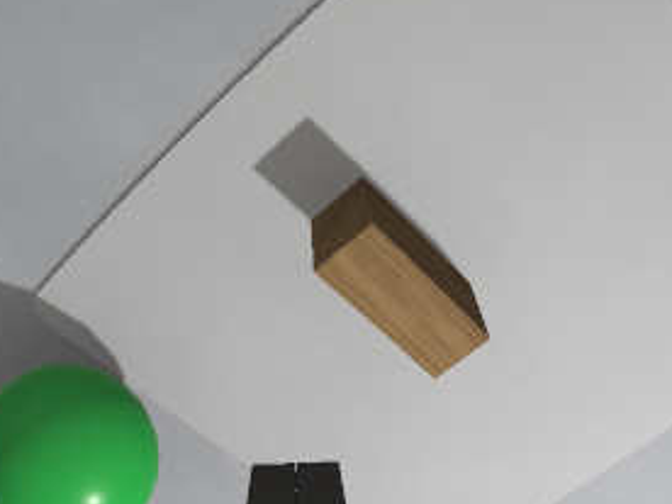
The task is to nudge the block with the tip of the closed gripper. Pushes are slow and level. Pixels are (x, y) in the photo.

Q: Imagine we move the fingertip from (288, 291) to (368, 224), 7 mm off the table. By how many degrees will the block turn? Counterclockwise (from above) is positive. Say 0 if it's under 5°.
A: -38
